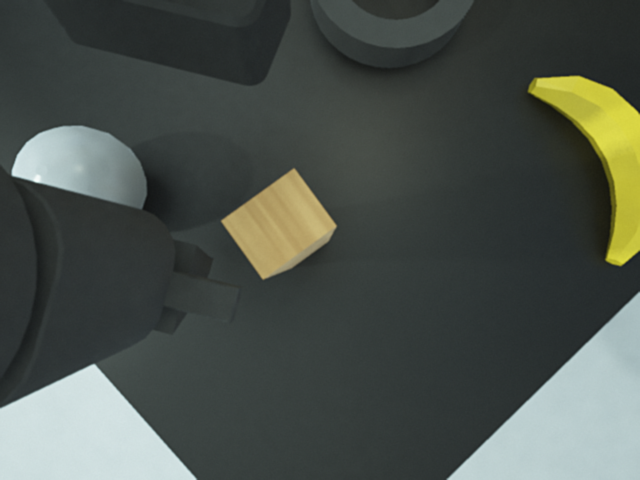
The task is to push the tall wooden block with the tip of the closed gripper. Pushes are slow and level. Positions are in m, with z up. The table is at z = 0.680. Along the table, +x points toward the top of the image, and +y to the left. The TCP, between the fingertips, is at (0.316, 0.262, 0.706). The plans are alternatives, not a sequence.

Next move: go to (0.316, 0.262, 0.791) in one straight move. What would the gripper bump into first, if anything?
Nothing

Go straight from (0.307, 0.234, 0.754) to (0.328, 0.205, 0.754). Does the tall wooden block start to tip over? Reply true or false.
true
